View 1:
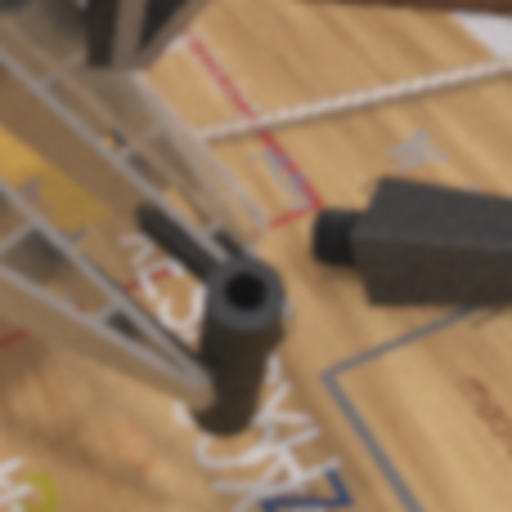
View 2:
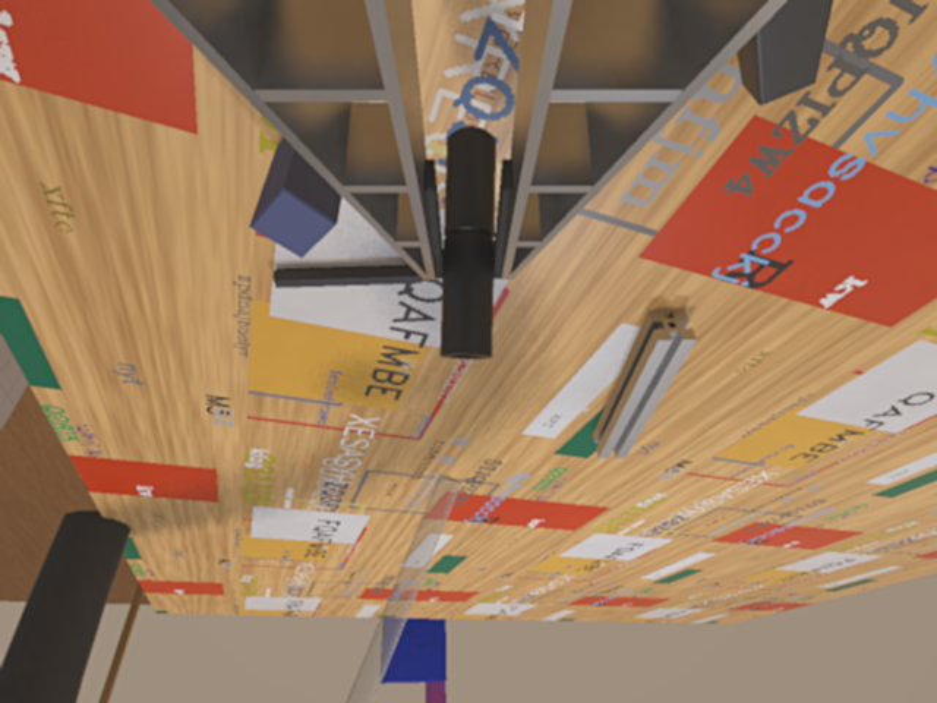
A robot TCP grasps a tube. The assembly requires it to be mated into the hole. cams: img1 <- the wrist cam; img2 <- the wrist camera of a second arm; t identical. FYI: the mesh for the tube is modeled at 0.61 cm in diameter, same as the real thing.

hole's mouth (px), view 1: (245, 292)
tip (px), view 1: (249, 225)
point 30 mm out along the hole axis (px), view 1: (261, 212)
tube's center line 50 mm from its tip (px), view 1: (171, 145)
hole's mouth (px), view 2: (466, 356)
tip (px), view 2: (450, 478)
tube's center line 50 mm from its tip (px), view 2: (371, 672)
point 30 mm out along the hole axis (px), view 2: (463, 475)
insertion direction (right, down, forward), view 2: [0.02, -0.99, 0.11]
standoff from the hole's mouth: 31.1 mm
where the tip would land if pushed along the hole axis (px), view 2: (453, 356)
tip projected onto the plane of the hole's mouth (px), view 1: (234, 307)

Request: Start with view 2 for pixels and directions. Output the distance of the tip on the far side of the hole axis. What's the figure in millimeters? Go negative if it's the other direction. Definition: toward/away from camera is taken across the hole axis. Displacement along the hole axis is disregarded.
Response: +0.9

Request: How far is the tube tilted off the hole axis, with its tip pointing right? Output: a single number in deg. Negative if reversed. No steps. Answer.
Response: +21.1

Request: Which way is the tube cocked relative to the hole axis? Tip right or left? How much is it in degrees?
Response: right, 21.1°

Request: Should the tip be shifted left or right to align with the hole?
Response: right

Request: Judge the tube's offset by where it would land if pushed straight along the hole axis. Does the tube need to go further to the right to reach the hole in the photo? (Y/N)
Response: Y

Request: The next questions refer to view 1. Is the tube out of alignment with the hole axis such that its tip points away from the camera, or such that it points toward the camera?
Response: away

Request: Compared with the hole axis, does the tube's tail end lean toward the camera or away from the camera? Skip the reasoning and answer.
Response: toward
